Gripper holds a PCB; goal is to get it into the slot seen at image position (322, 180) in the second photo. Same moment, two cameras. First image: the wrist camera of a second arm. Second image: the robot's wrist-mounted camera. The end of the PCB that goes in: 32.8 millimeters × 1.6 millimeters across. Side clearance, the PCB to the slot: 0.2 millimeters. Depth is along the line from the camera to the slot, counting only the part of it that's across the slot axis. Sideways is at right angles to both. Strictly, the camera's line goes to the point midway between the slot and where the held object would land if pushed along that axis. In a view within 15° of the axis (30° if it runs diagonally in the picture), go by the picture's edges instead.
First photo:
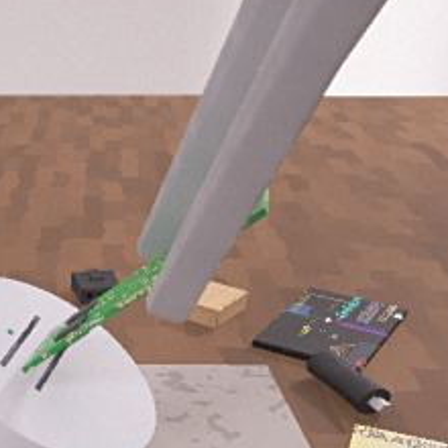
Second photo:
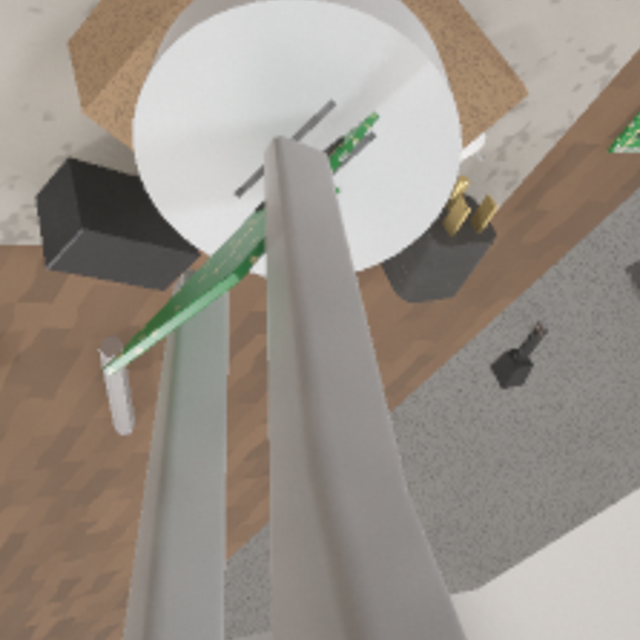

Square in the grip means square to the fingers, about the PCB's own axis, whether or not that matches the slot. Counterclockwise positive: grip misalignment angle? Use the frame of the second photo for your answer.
-13°

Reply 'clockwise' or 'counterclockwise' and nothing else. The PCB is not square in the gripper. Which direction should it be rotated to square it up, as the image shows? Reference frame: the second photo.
counterclockwise

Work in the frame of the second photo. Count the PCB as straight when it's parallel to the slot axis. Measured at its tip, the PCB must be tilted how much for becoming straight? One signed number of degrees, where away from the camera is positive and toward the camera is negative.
-9°

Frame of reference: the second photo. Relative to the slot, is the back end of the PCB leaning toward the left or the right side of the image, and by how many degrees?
Toward the left side, 20 degrees

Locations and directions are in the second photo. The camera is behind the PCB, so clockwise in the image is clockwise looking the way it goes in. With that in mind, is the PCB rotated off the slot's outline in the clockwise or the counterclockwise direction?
It's rotated off in the clockwise direction.

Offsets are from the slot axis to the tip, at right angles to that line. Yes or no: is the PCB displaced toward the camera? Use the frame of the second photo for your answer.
Yes
